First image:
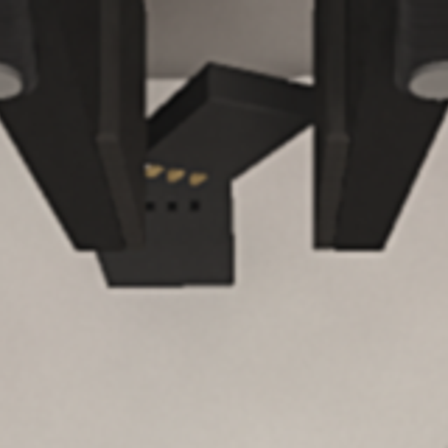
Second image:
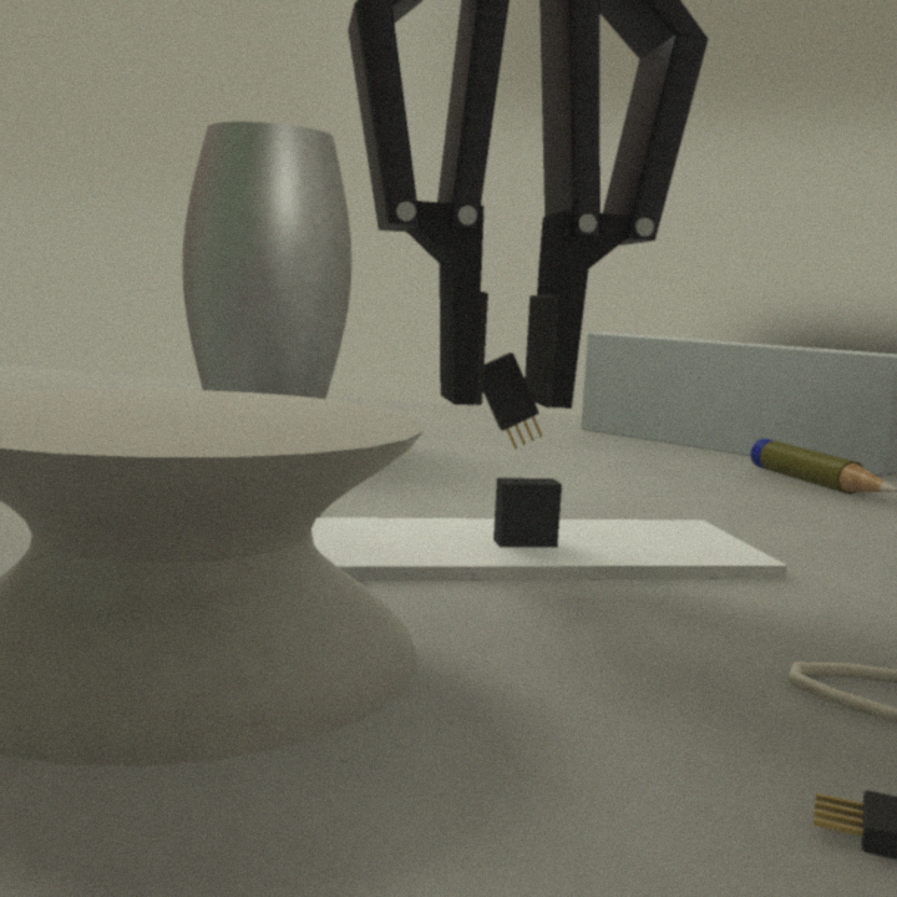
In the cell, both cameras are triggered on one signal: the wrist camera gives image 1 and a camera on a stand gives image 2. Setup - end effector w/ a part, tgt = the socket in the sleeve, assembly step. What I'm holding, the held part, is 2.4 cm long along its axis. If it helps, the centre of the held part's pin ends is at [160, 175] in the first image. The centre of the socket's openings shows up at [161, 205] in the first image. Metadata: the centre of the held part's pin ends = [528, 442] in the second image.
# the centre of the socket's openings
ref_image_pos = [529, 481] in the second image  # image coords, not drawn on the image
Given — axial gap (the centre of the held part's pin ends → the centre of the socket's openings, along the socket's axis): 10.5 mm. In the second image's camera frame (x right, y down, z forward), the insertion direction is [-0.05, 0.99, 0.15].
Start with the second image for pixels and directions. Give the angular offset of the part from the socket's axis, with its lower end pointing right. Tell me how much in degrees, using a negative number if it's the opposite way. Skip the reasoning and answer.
26
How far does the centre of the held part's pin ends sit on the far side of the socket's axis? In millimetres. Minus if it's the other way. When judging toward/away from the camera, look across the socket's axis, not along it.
0.3
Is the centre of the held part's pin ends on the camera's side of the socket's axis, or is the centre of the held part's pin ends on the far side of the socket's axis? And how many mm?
Far side, 0.3 mm
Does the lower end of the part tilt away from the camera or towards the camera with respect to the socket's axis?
Away
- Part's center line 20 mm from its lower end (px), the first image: [244, 108]
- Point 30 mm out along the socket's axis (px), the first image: [139, 92]
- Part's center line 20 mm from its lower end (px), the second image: [499, 375]
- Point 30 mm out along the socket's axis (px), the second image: [536, 370]
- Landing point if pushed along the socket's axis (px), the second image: [526, 480]
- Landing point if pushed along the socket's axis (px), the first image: [166, 209]
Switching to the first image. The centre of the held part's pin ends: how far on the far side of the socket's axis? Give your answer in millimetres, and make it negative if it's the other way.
-0.6
